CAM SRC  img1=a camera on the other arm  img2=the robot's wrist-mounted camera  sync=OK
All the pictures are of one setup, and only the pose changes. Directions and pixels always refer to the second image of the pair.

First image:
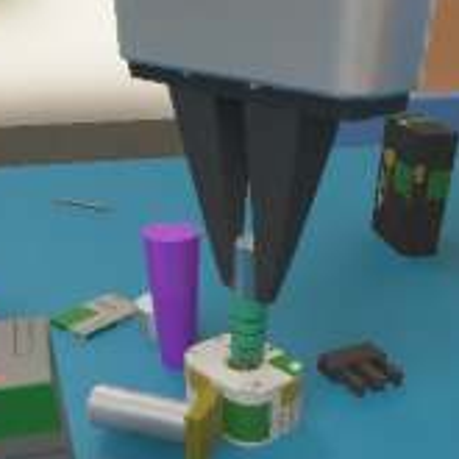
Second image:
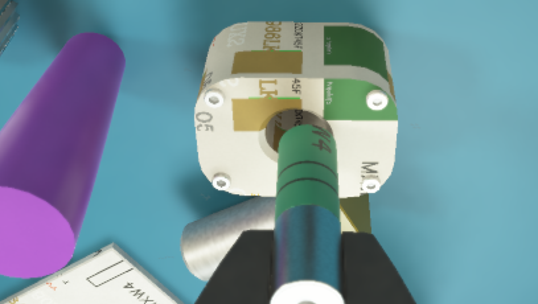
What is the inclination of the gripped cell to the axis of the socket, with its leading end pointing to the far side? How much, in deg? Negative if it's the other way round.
+2

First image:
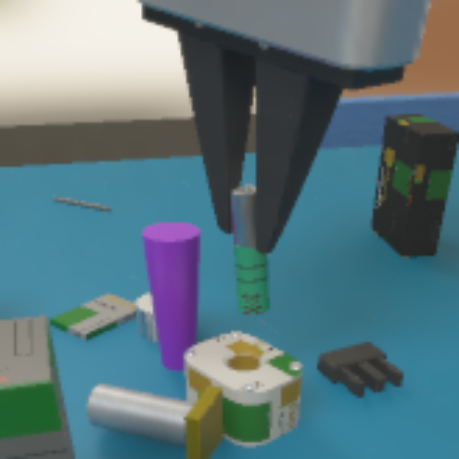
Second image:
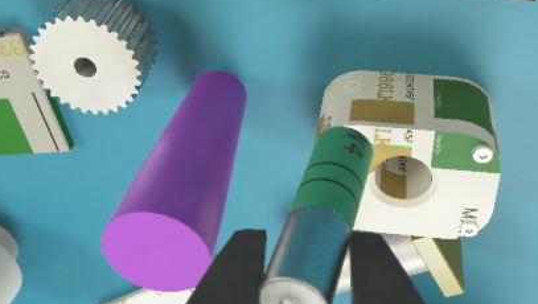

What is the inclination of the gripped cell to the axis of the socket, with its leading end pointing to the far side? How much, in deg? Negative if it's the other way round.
+1

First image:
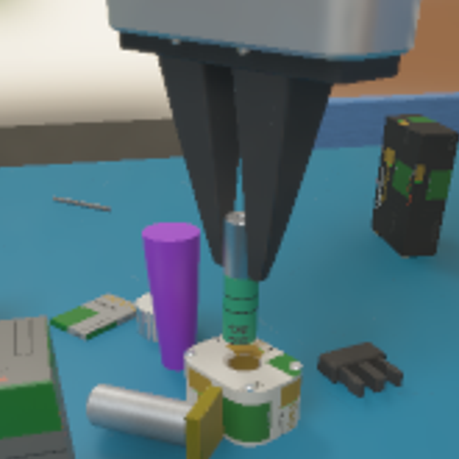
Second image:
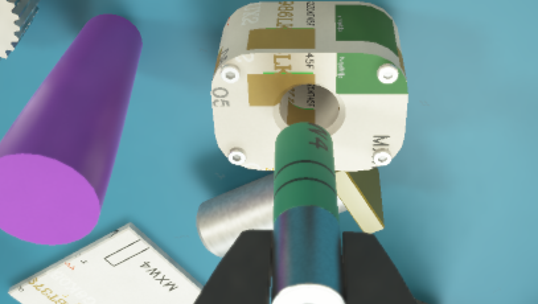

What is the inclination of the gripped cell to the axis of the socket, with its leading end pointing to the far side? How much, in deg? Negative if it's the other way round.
0
